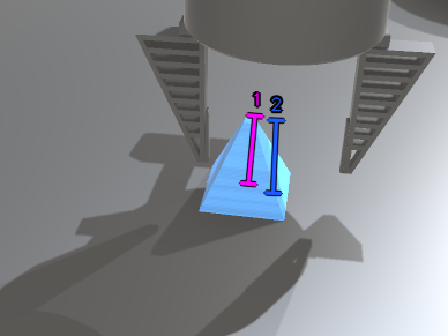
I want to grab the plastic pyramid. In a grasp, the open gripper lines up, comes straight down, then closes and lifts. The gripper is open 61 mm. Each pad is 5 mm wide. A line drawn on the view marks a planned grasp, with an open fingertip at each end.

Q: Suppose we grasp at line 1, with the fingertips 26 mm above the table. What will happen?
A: It's held firmly, and lifts cleanly.
